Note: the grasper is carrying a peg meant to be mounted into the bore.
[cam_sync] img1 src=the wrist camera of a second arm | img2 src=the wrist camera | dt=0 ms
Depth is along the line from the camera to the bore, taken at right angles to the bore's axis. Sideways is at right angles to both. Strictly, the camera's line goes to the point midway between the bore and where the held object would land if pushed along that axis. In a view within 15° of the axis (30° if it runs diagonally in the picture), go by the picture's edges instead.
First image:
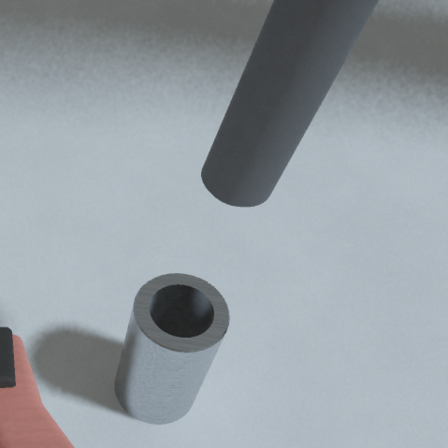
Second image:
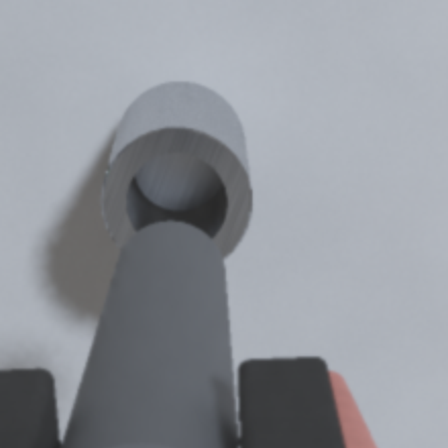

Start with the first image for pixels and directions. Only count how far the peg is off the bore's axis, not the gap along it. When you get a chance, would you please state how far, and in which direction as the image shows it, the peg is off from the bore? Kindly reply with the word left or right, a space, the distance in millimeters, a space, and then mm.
right 1.6 mm

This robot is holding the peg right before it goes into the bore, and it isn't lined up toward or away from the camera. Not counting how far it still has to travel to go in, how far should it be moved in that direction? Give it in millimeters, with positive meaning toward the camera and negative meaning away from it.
+1.2 mm

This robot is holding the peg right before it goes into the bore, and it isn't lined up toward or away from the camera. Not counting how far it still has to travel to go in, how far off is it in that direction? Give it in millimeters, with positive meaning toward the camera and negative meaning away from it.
-1.2 mm

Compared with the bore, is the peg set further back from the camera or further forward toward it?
Further back

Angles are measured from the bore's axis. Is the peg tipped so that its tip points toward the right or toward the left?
Its tip points toward the left.

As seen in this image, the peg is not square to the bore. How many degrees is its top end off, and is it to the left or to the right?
5 degrees, to the right

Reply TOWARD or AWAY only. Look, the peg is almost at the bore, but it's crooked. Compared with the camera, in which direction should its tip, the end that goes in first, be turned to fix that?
AWAY

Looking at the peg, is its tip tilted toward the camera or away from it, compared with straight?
toward

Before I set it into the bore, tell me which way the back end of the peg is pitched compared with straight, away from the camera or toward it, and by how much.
Away from the camera by 3°
